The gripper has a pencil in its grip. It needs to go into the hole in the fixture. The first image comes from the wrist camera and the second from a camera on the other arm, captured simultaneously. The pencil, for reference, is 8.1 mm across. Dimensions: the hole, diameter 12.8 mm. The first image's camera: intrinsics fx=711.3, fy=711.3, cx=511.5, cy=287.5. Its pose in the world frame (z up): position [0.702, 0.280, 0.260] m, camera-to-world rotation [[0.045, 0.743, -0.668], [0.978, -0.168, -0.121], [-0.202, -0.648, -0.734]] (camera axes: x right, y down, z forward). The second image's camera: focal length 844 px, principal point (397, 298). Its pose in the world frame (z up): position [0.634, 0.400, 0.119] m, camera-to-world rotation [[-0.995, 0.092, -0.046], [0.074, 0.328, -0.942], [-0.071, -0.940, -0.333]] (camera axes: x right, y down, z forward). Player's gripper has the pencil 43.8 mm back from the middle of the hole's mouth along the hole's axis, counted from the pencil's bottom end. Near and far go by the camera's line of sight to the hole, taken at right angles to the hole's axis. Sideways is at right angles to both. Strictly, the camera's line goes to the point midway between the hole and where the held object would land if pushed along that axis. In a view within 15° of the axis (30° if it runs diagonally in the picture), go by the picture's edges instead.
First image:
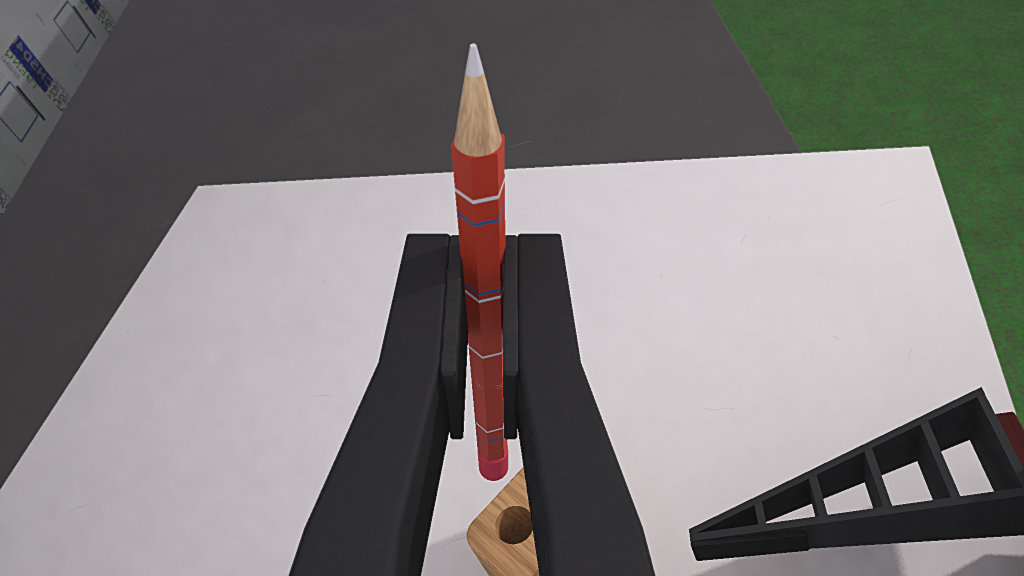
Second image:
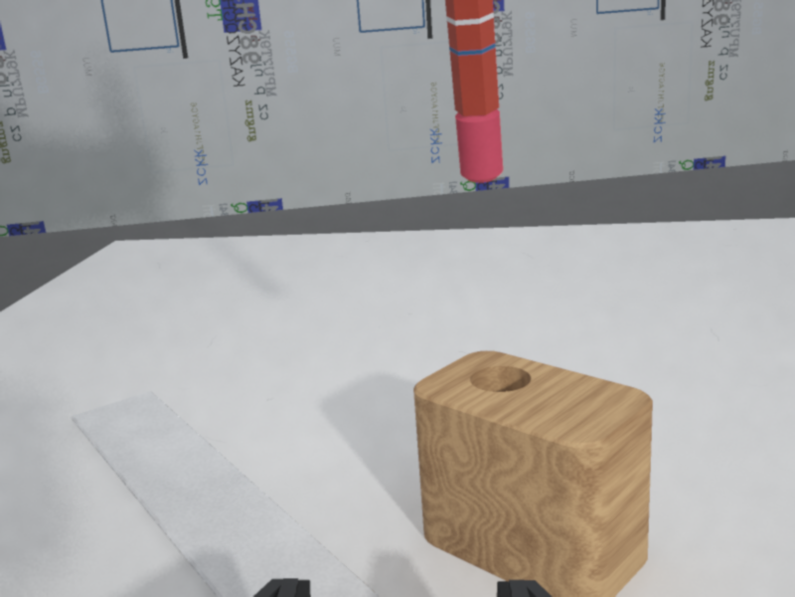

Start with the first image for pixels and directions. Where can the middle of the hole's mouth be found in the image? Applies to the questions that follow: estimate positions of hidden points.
(514, 524)

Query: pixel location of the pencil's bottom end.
(493, 468)

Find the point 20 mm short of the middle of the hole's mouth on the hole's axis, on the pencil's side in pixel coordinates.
(501, 497)

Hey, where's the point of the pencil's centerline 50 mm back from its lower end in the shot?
(489, 373)

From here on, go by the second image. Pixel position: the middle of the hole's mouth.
(500, 378)

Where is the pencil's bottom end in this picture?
(482, 175)

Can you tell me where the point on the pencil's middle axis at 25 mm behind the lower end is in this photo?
(471, 42)

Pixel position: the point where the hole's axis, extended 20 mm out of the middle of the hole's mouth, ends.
(497, 288)

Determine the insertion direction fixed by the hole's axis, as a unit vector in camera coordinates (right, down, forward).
[0.07, 0.94, 0.33]

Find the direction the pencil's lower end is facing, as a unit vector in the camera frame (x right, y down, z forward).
[0.12, 0.85, 0.52]

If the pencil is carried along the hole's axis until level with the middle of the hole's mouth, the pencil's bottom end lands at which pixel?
(490, 385)

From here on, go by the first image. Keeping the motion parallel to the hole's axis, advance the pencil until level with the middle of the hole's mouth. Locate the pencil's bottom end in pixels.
(524, 531)

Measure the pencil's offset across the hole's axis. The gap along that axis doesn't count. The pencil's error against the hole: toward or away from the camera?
Toward

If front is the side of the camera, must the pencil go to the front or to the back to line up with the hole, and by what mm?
To the back, 4 mm.

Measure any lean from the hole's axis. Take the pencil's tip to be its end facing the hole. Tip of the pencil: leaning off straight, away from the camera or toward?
Away

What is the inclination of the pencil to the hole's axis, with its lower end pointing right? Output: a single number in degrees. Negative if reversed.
-9

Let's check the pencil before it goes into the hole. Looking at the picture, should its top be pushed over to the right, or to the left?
Left
